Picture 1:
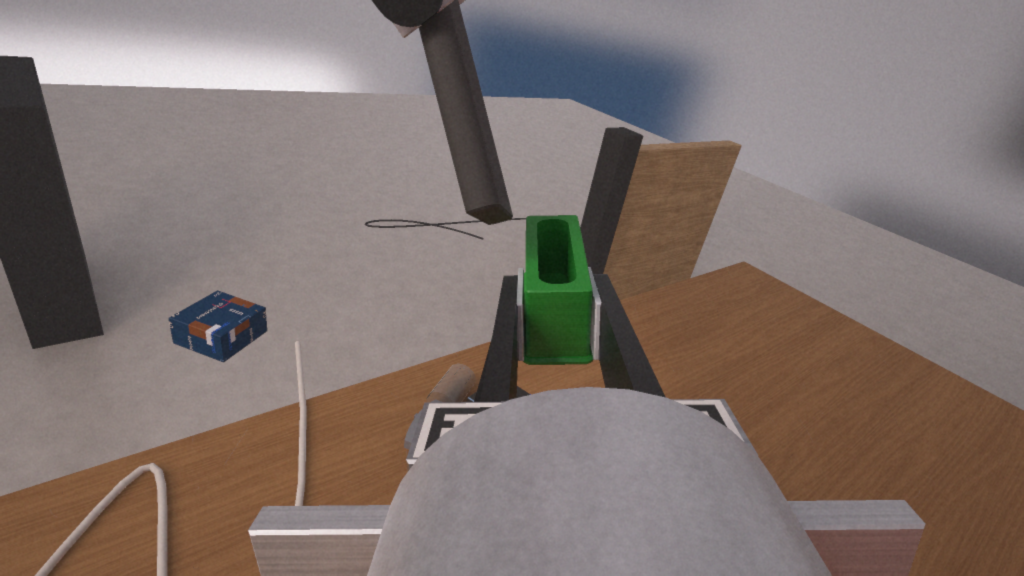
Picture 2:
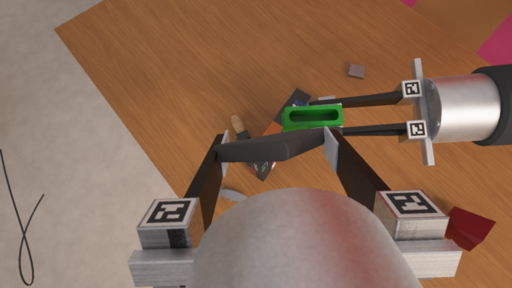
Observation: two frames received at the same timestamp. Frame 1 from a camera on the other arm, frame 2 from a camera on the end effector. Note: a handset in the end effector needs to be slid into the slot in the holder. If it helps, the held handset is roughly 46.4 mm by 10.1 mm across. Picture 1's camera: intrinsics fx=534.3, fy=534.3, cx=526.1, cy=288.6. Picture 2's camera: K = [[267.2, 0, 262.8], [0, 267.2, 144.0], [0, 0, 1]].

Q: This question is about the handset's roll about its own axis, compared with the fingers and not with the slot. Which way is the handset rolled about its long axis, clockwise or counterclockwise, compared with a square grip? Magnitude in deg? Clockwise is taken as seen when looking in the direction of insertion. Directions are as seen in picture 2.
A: counterclockwise, 4 degrees

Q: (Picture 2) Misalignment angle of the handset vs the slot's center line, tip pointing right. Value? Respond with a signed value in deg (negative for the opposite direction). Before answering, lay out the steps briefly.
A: Tip at [316, 133]
50 mm back along its center line: [297, 139]
If it were straight, that would be at [329, 120]
The difference has a component of 31.1 px left
At about 1.36 px/mm, that's 31.1 / 1.36 = 22.9 mm
Its back end leans asin(22.9 / 50) = 27° that way, so its tip points right
=> 27

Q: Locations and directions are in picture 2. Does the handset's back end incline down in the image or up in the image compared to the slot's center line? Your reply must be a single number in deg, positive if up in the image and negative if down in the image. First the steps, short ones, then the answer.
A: Tip at [316, 133]
50 mm back along its center line: [297, 139]
If it were straight, that would be at [329, 120]
The difference has a component of 16.4 px down in the image
At about 1.33 px/mm, that's 16.4 / 1.33 = 12.3 mm
Its back end leans asin(12.3 / 50) = 14° that way, so its tip points up in the image
=> -14

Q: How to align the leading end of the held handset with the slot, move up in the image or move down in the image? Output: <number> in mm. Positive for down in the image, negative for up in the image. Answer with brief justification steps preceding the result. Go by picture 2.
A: Tip at [316, 133], slot at [313, 115]
Gap along the axis ≈ 11.1 mm
Pushed straight in, it lands at [314, 135]
Its miss has a component of 20.3 px down in the image
Scale that way ≈ 1.02 px/mm
Offset = 20.3 / 1.02 = 19.9 mm
=> -19.9
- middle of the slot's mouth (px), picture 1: [554, 247]
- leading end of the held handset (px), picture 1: [492, 217]
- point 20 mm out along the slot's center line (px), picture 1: [555, 189]
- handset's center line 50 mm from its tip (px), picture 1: [453, 64]
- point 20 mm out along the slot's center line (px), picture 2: [317, 109]
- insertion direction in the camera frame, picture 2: [0.02, 0.15, 0.99]
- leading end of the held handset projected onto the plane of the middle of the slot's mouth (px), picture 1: [494, 248]
